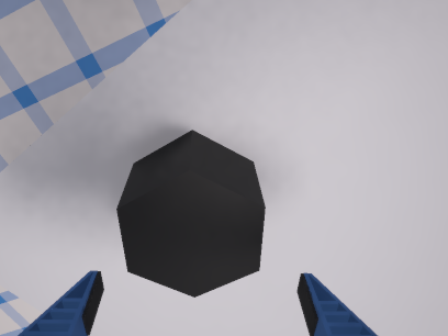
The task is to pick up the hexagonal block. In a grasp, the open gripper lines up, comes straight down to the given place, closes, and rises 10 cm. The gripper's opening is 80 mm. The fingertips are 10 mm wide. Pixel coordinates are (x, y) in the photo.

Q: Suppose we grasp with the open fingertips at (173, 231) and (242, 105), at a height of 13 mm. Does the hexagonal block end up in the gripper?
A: No.
